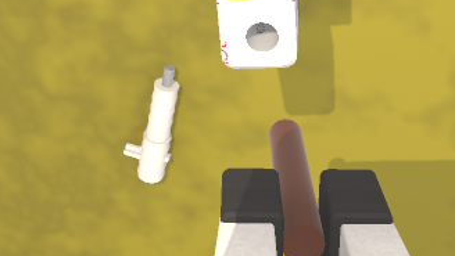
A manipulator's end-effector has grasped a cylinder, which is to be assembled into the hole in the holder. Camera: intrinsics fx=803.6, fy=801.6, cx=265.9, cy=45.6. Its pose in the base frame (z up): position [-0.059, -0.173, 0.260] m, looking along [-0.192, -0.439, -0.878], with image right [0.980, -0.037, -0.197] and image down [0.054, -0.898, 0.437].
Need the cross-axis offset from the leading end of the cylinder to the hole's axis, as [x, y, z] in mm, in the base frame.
[-5.7, 10.4, 0.8]

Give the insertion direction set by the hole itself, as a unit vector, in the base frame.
[-0.15, 0.00, -0.99]

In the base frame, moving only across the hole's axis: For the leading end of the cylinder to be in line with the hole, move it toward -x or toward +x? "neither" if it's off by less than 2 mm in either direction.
-x

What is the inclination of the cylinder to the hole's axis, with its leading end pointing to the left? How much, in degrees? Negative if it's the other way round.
+4

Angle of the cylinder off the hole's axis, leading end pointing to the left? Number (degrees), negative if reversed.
+4

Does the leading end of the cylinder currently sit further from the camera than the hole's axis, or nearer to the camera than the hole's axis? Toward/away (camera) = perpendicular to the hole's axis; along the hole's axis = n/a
further

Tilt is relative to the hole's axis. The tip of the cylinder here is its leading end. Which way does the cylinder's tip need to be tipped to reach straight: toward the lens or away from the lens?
Toward the lens, by 11°.

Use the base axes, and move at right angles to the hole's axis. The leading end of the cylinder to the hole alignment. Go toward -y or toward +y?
+y

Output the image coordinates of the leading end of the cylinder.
(285, 134)

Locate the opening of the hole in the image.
(262, 37)

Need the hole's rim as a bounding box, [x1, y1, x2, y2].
[245, 22, 278, 52]

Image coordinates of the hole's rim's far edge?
(261, 52)

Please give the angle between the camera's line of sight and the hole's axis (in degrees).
26°

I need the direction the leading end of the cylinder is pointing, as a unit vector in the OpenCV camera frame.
[-0.04, -0.27, 0.96]

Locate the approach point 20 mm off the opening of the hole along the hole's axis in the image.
(256, 79)

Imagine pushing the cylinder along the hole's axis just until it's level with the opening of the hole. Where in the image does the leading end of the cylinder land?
(288, 77)
